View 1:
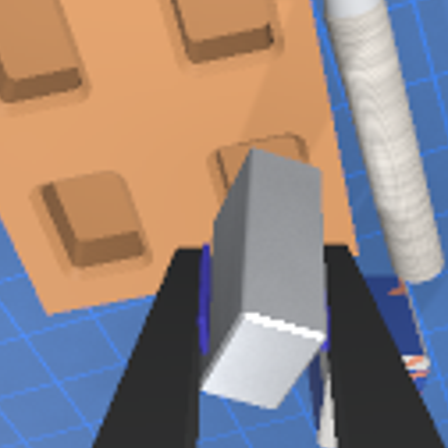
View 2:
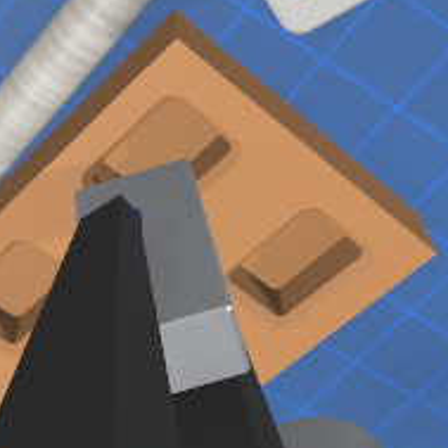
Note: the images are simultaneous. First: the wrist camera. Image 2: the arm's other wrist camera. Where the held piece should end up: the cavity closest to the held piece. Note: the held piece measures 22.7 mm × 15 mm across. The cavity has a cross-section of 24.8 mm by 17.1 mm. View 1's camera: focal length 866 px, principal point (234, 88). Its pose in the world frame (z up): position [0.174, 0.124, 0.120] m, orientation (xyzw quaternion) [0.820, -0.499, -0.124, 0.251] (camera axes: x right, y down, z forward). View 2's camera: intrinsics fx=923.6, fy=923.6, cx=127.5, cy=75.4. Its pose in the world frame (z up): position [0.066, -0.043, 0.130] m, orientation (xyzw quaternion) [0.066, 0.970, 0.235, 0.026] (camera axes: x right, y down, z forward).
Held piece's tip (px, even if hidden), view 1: (266, 194)
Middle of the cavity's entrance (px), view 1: (266, 193)
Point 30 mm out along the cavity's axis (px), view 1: (278, 297)
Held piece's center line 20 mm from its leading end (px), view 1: (263, 269)
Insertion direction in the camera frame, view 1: [-0.05, -0.54, 0.84]
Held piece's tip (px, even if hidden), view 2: (140, 202)
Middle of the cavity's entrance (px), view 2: (160, 167)
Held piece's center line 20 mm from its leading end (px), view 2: (154, 271)
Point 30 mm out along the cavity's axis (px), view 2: (163, 264)
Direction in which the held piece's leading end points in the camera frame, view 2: [-0.11, -0.48, 0.87]
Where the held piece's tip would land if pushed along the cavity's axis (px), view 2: (140, 182)
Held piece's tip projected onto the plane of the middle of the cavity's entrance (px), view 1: (263, 173)

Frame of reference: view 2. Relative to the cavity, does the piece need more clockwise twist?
No.

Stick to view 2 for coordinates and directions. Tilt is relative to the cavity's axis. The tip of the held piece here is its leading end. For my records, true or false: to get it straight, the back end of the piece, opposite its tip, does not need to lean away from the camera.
True

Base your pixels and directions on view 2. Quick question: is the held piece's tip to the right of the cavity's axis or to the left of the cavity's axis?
Left

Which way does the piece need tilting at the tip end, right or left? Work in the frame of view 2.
Right

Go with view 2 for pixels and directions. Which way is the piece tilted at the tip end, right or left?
Left

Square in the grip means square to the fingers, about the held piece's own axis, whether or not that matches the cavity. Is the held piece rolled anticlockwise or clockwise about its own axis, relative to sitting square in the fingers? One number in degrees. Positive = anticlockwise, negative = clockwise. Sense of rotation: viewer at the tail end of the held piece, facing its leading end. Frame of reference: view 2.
-22

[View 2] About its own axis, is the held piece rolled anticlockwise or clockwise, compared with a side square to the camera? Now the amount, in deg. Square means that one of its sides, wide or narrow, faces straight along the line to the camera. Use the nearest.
7° anticlockwise

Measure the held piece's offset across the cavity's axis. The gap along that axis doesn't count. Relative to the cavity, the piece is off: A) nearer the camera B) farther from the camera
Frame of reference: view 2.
B

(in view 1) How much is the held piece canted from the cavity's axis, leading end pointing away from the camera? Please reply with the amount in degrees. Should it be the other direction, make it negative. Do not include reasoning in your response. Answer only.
-4

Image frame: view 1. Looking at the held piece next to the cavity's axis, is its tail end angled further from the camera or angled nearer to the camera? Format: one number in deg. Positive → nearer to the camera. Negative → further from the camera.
-4
